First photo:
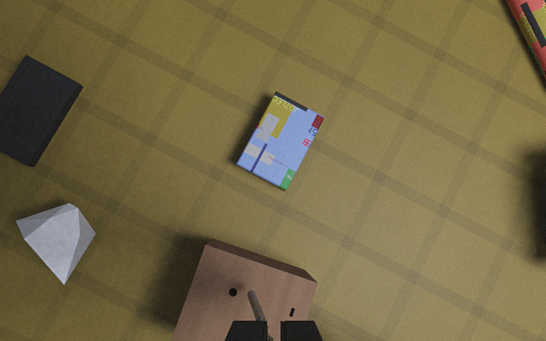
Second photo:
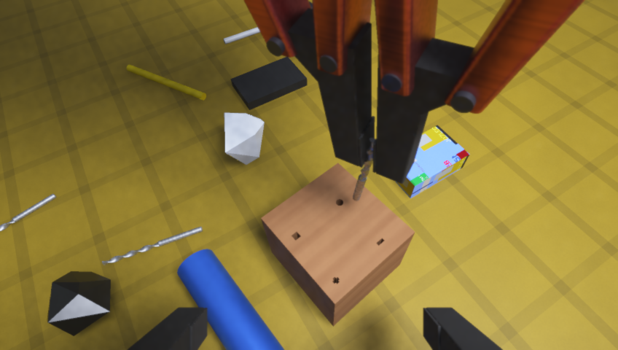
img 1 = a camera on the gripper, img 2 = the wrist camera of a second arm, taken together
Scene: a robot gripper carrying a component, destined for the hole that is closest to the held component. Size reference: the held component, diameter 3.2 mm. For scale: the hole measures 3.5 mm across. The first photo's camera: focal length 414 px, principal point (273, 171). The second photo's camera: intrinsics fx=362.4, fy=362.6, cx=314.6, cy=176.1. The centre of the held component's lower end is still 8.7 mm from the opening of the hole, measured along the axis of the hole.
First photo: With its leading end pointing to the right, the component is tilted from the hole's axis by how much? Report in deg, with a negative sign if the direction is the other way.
-7
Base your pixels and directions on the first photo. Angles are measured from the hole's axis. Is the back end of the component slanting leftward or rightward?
It slants rightward.
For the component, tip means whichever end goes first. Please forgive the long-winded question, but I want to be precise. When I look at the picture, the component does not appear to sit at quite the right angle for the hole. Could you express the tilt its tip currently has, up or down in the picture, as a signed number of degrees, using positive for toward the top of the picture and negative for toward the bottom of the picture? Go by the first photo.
+10°
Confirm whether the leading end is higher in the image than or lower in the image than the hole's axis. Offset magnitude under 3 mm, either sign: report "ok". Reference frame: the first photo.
ok
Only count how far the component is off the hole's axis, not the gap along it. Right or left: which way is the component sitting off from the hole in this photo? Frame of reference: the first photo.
right
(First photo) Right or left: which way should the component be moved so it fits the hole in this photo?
left
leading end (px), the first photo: (251, 294)
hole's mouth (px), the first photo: (232, 292)
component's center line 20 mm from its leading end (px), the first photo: (259, 315)
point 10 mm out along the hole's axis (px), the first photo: (232, 297)
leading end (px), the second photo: (356, 197)
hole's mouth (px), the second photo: (339, 202)
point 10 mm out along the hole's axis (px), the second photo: (340, 190)
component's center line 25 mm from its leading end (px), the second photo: (363, 175)
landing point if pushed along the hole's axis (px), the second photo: (354, 207)
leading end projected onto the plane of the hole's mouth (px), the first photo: (250, 289)
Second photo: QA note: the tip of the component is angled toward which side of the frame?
Left
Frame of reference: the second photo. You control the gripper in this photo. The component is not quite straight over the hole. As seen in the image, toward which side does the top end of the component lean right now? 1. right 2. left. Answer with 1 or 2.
1
